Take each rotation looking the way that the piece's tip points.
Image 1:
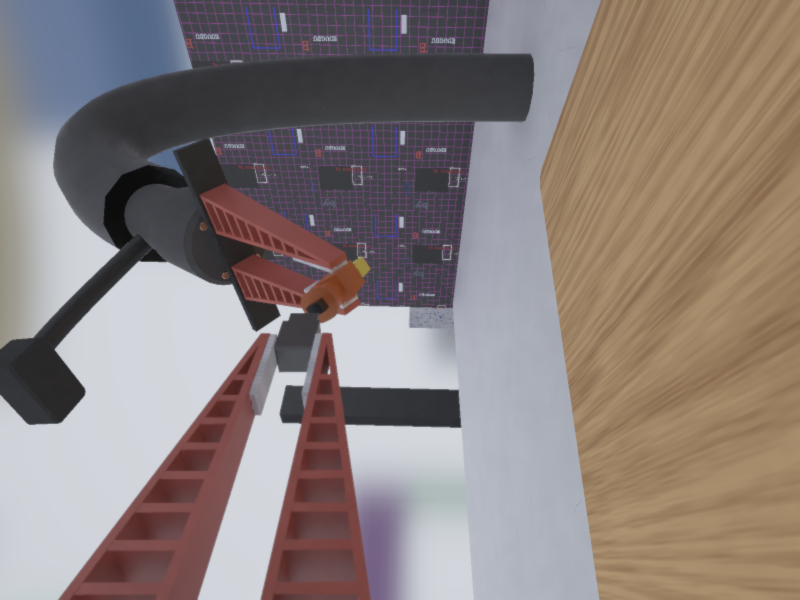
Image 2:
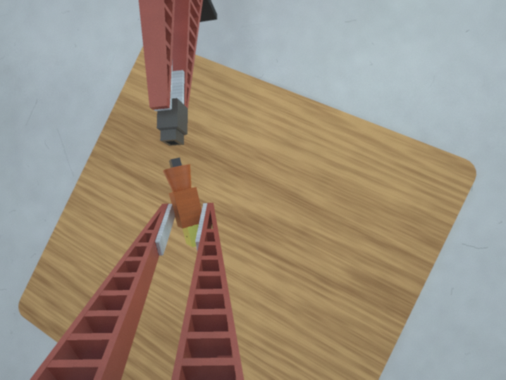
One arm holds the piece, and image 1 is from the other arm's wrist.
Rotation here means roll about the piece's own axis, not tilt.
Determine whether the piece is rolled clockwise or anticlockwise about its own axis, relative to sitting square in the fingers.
clockwise
